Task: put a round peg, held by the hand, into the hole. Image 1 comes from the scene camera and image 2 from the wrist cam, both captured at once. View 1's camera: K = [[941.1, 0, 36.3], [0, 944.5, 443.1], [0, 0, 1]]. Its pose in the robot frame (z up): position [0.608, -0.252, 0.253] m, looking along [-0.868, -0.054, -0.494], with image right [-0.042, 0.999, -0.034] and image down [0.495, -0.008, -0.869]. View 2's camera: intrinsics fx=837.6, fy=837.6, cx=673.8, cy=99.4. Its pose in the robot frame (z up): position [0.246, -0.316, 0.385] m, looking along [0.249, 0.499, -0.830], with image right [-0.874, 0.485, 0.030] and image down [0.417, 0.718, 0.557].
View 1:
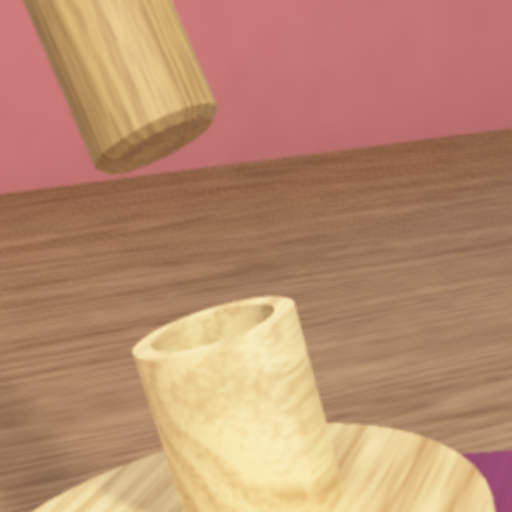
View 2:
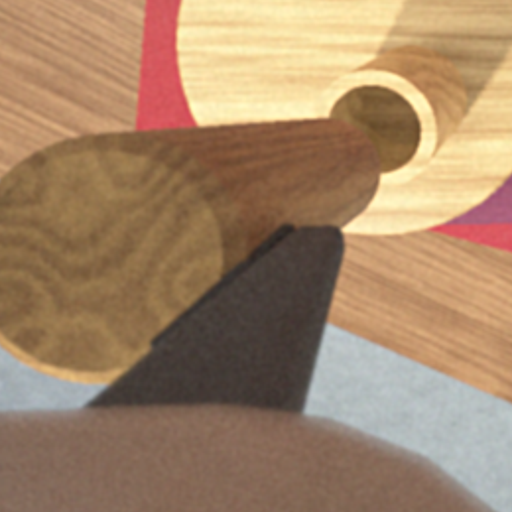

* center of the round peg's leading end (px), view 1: (158, 146)
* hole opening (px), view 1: (211, 327)
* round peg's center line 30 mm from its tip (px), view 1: (105, 22)
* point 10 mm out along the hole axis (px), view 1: (199, 286)
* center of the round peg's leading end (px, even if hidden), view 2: (324, 172)
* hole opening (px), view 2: (374, 130)
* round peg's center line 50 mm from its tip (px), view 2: (277, 190)
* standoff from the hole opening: 42.8 mm
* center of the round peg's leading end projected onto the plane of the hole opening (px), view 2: (374, 130)
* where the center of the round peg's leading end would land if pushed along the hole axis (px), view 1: (212, 327)
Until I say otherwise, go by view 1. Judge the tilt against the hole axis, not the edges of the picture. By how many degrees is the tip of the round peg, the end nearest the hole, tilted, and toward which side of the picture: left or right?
7° to the right
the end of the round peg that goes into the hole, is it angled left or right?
right
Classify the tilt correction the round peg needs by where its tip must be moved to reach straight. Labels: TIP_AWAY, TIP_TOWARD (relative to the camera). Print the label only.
TIP_AWAY
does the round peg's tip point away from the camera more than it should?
no
